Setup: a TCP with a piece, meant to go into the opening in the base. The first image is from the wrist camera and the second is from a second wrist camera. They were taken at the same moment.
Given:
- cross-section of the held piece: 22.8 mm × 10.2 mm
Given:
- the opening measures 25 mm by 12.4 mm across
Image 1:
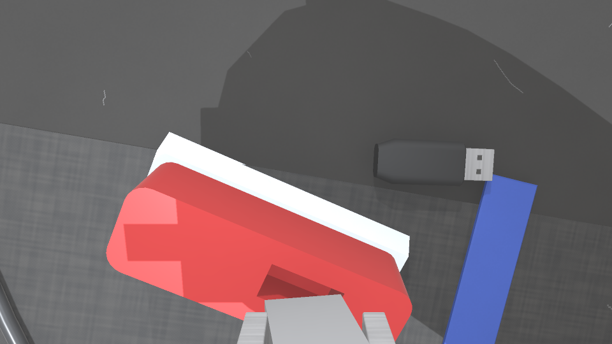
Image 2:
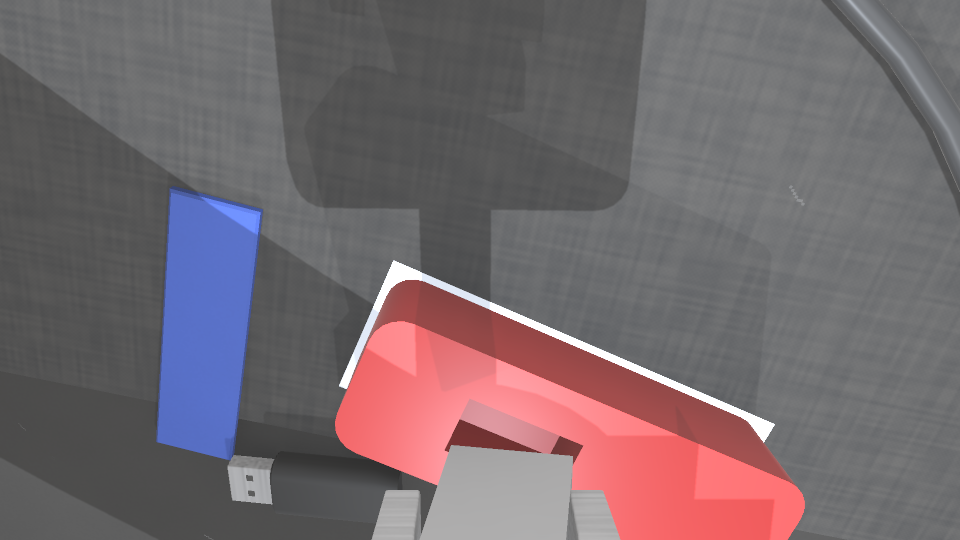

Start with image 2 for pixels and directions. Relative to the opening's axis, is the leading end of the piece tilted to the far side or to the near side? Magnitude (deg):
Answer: Near side, 6 deg

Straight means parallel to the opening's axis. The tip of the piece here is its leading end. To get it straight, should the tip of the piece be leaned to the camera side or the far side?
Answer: Lean it 6° to the far side.

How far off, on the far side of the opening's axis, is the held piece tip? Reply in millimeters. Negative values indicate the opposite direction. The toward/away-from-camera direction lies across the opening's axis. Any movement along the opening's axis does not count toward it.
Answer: -0.4

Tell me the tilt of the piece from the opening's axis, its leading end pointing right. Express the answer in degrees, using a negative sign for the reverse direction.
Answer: +10

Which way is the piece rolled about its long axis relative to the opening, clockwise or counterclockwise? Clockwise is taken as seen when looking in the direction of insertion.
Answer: Counterclockwise

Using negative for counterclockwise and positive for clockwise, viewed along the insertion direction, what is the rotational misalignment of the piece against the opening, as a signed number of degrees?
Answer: -24°

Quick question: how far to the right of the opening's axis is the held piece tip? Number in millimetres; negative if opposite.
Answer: -0.8

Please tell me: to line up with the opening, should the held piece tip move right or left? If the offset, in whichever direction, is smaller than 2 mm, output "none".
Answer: none
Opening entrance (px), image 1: (300, 294)
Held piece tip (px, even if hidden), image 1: (302, 312)
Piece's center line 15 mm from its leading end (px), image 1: (311, 336)
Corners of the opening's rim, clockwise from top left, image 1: (271, 264), (344, 293), (328, 324), (256, 296)
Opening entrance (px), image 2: (513, 448)
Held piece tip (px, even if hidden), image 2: (511, 471)
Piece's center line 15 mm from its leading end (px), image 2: (500, 525)
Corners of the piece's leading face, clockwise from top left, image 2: (454, 445), (570, 456), (568, 496), (455, 485)
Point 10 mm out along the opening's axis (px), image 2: (516, 474)
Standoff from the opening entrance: 9.5 mm
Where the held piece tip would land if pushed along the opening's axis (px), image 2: (509, 446)
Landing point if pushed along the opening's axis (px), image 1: (303, 295)

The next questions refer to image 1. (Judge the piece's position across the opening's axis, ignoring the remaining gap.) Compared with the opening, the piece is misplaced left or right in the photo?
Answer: Right

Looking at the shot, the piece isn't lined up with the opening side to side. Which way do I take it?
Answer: Left
